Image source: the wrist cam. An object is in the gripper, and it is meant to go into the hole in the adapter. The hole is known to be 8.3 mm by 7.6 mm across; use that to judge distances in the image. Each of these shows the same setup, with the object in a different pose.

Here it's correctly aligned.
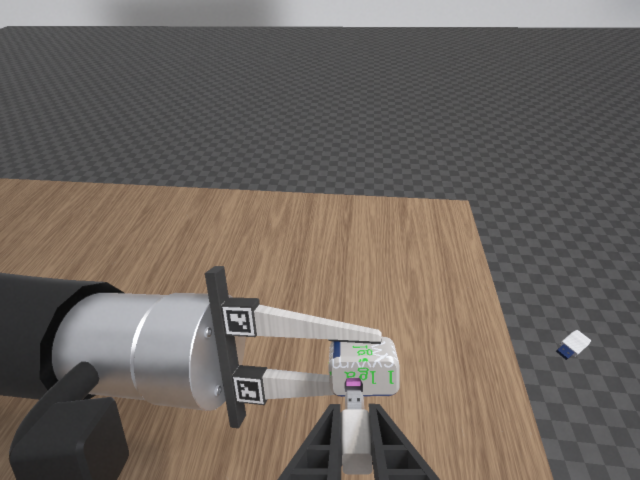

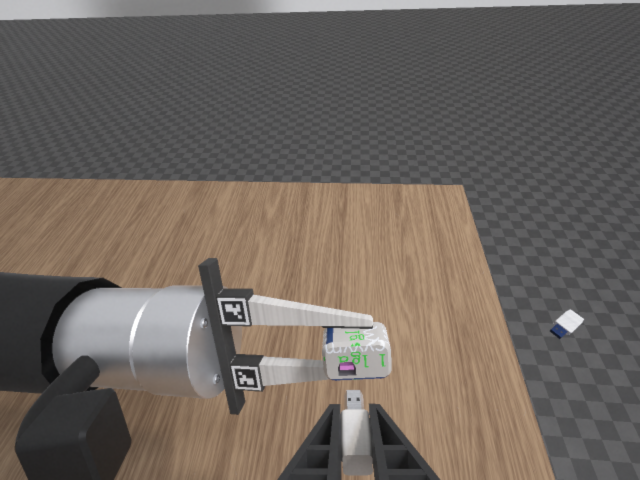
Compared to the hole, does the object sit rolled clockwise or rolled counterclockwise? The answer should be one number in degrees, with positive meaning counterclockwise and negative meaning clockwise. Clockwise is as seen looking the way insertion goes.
-2

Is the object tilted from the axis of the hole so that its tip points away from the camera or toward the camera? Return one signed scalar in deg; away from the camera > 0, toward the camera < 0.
0

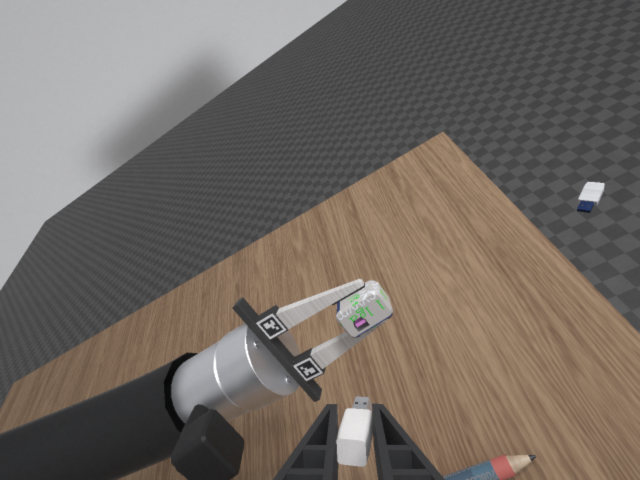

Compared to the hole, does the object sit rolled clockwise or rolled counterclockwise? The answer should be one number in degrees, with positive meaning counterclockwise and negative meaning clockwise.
-31

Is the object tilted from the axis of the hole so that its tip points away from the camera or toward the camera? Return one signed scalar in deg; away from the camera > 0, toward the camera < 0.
+14

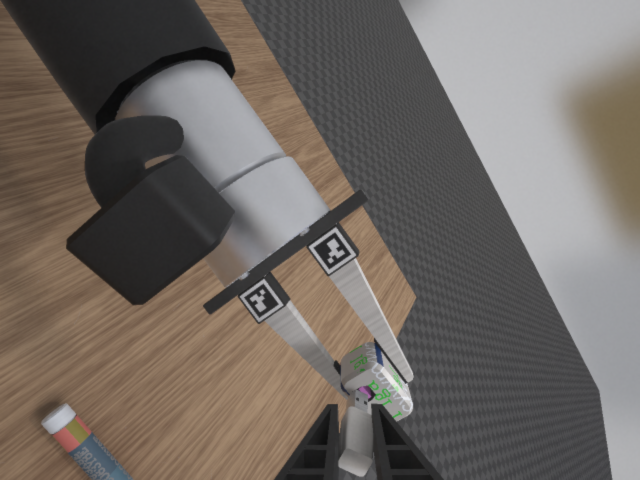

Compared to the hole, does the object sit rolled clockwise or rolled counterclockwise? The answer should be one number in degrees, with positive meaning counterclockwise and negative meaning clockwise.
+31

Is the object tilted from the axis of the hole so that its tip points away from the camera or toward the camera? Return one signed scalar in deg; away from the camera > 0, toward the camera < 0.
+2

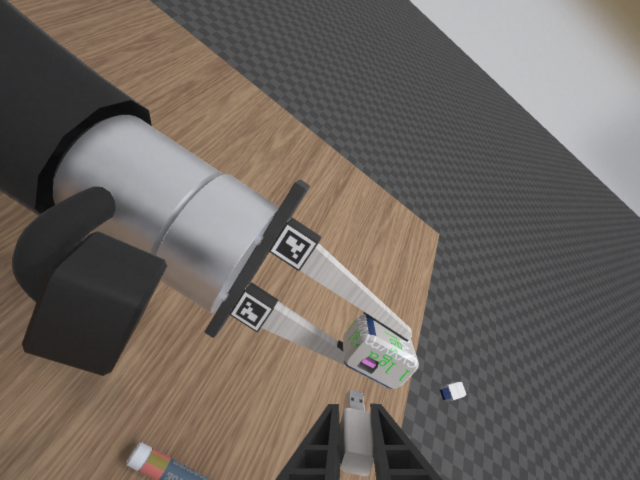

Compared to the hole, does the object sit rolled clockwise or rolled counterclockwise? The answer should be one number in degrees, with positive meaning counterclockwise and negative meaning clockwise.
+20

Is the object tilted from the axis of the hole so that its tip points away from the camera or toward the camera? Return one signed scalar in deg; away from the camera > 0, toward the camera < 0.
+6

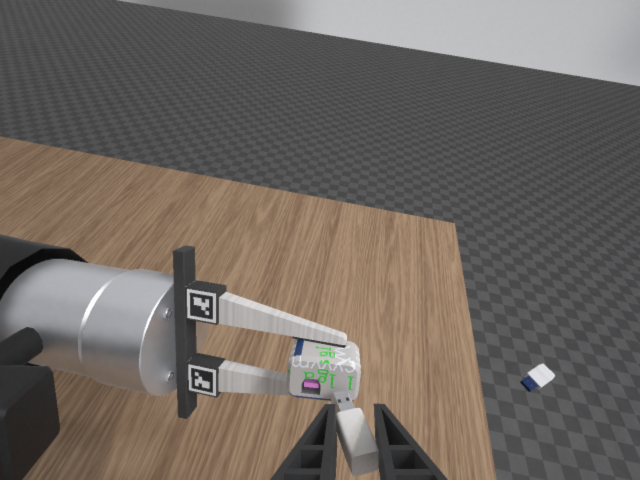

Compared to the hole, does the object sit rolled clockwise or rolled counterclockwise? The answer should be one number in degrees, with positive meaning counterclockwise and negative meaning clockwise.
+8

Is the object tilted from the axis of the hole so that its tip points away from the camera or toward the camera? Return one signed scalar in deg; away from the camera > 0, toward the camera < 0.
-2

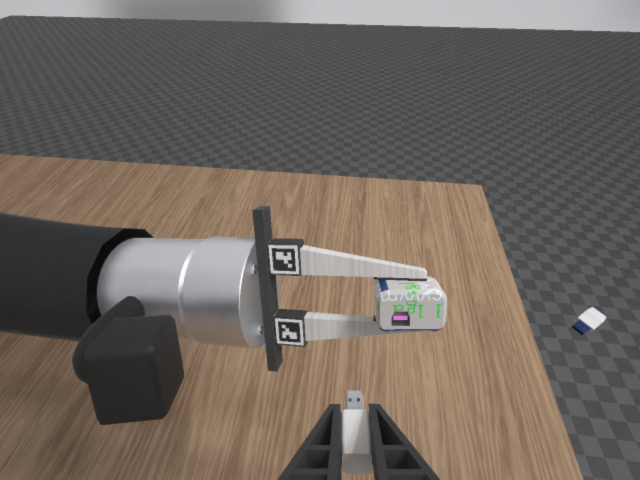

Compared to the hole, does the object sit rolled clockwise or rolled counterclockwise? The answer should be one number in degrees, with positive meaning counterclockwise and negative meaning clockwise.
+1

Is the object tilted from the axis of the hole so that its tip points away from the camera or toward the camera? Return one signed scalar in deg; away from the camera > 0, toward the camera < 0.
0
